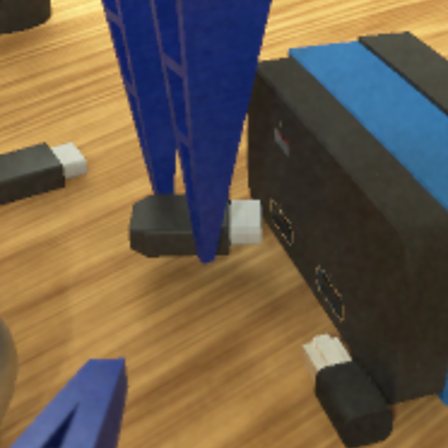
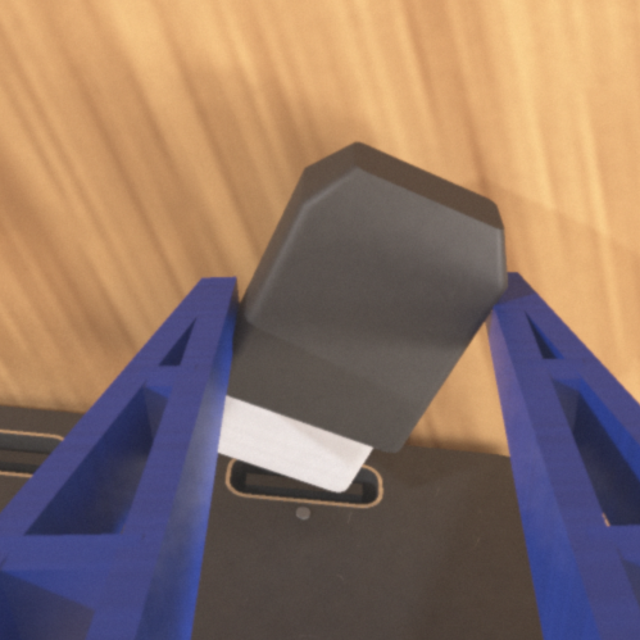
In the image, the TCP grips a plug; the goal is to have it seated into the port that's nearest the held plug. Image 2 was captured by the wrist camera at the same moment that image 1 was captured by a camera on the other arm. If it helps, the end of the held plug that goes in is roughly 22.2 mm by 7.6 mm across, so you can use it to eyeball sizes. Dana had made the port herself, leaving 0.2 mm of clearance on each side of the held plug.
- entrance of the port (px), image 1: [281, 221]
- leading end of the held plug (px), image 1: [261, 221]
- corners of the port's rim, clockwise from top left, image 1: [270, 197], [291, 227], [291, 246], [270, 216]
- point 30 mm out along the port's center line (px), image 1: [201, 236]
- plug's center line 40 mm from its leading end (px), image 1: [148, 225]
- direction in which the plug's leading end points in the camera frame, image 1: [1.00, -0.03, 0.03]
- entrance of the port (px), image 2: [305, 480]
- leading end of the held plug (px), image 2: [277, 454]
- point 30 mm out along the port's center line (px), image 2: [328, 318]
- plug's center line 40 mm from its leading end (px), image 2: [405, 226]
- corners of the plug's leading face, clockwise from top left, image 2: [206, 411], [348, 460], [348, 497], [199, 447]
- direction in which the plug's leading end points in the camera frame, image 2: [-0.43, 0.77, 0.47]
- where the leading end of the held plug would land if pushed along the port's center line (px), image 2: [271, 500]
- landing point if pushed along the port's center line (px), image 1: [285, 217]

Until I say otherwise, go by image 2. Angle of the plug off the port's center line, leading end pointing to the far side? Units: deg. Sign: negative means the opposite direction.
-1.2

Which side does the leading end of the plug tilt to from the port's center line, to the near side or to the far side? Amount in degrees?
near side, 1.2°

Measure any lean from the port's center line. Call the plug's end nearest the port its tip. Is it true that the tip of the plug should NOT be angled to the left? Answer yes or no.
yes

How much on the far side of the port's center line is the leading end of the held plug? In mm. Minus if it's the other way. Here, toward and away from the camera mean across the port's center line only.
-4.9

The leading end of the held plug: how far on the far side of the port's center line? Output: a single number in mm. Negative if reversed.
-4.9
